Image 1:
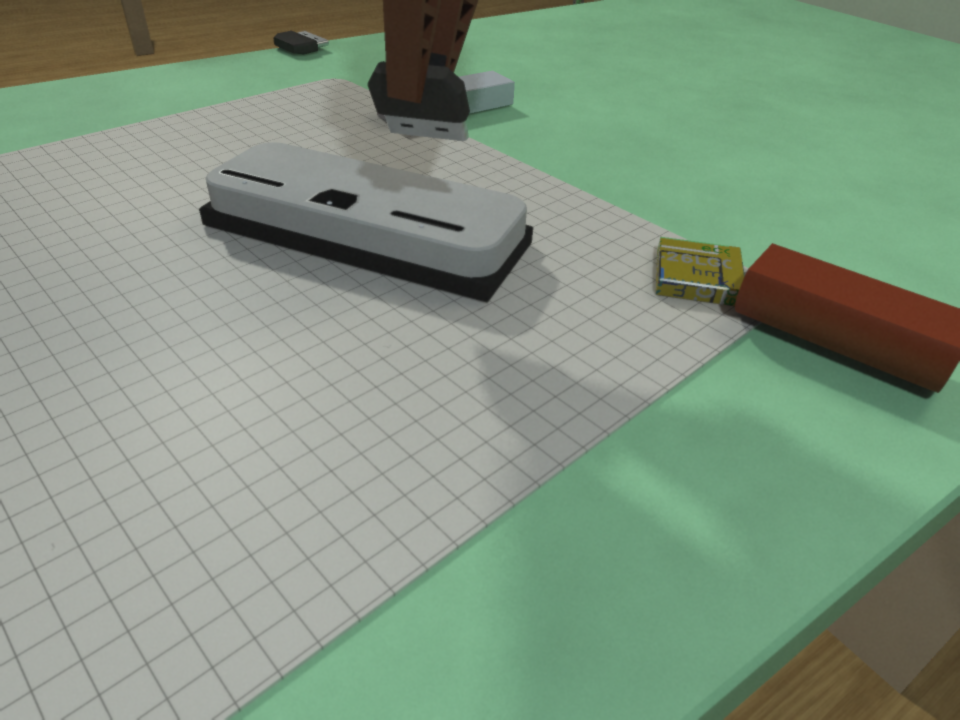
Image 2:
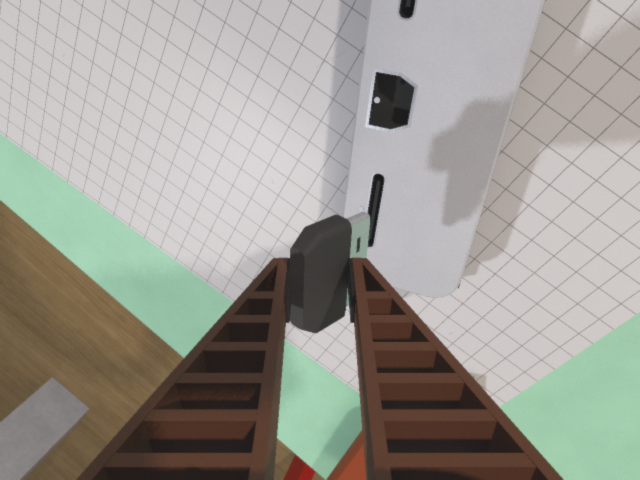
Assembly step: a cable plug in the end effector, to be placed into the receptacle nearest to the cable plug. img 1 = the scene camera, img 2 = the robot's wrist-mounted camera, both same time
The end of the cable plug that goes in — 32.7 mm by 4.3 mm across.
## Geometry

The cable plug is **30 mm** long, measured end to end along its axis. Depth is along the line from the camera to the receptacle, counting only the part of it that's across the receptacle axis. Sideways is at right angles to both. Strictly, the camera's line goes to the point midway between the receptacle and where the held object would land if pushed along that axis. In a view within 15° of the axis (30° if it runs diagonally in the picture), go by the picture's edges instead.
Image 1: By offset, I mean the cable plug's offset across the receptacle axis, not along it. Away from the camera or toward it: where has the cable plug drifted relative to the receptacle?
Away from it
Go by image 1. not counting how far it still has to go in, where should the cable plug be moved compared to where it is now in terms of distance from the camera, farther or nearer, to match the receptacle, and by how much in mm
nearer, 5.7 mm
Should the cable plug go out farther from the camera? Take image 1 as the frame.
No
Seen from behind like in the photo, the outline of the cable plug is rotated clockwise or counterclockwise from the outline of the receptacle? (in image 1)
counterclockwise
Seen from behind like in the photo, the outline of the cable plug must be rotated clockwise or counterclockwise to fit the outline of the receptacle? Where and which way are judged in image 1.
clockwise
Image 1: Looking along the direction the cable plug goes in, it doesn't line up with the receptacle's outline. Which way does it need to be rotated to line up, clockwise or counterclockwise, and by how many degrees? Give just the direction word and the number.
clockwise 5
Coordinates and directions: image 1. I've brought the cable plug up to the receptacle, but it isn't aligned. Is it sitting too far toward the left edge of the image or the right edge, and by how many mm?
The right edge, 1.2 mm
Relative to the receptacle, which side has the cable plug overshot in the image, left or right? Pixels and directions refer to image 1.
Right
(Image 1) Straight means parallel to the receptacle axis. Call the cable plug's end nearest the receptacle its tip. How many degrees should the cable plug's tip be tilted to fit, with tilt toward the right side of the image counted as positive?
-11°
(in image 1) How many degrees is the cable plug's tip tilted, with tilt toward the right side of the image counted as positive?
11°
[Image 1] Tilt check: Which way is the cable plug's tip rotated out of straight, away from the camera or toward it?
The tip is rotated 21° away from the camera.
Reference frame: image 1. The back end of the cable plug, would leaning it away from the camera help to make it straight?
Yes
